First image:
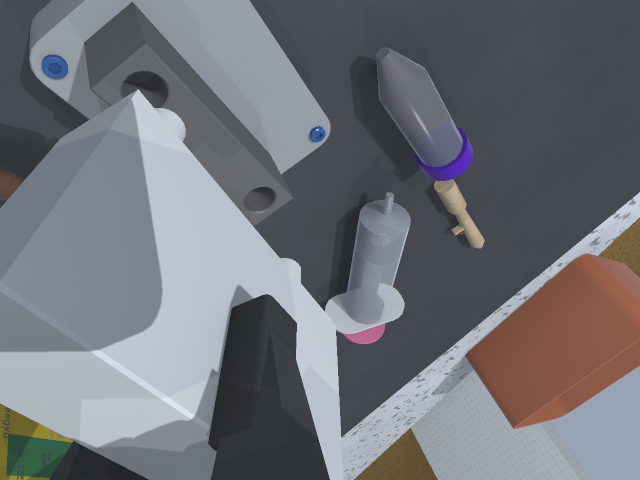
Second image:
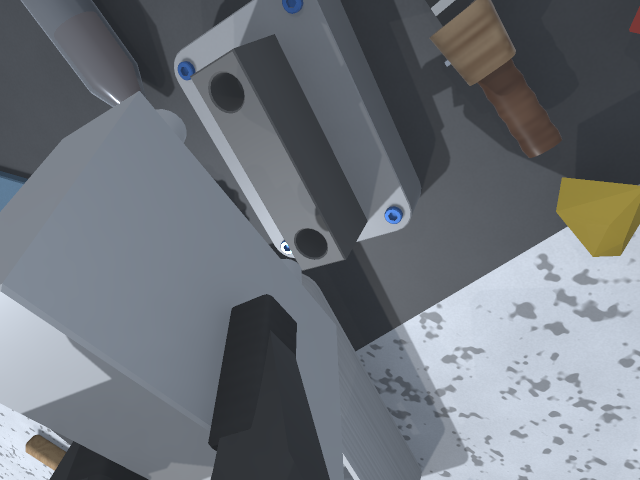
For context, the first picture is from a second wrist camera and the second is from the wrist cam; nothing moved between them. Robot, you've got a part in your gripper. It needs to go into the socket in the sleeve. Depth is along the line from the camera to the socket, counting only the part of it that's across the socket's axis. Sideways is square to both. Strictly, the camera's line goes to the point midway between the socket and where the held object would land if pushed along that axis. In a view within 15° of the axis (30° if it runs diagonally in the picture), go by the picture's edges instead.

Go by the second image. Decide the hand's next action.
Swing the part's back end 21 deg up in the image and 10 deg away from the camera, pivoting on its leading end. Then slide it straight in.
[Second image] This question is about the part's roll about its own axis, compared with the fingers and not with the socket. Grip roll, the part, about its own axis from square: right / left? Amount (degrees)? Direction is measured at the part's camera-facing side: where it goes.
0 deg
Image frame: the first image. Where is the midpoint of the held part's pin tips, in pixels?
[232, 206]
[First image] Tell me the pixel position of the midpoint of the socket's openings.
[211, 155]
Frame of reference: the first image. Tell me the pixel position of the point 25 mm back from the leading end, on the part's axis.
[213, 291]
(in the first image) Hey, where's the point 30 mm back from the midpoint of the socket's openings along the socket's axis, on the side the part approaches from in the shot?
[245, 242]
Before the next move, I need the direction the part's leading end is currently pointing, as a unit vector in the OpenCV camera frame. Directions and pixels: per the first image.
[-0.01, -0.65, 0.76]
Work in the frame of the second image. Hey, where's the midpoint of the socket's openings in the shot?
[271, 173]
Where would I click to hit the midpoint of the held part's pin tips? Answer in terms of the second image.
[232, 207]
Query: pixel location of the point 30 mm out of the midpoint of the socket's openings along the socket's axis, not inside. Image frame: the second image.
[205, 232]
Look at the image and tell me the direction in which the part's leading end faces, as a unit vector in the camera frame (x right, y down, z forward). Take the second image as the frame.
[-0.01, -0.65, 0.76]
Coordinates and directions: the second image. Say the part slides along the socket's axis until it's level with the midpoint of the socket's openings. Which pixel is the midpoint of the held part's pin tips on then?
[271, 173]
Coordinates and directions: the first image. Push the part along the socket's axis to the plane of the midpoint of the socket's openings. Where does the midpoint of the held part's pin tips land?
[211, 155]
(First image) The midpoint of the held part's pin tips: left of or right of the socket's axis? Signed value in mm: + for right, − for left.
+0.1
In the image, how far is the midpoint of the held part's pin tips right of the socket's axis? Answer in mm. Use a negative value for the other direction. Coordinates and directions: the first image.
+0.1
